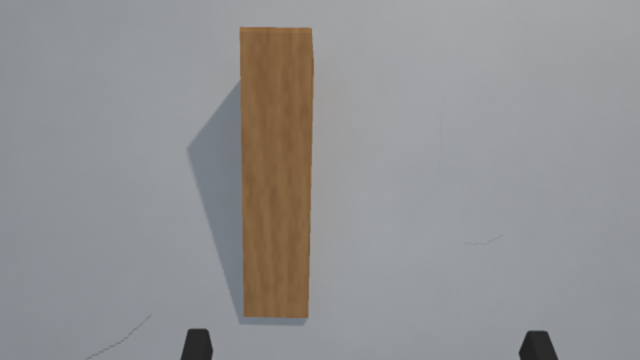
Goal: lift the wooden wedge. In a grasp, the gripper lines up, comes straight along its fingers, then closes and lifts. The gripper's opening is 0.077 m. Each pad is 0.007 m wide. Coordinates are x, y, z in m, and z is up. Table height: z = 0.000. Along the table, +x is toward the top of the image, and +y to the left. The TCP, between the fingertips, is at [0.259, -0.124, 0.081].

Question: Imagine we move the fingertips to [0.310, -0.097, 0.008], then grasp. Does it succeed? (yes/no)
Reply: yes

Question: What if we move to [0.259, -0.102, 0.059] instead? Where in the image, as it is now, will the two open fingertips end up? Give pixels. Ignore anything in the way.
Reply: [154, 324] and [417, 326]

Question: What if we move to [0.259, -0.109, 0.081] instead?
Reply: [154, 339] and [463, 341]

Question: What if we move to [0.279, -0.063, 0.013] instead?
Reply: [95, 254] and [295, 254]
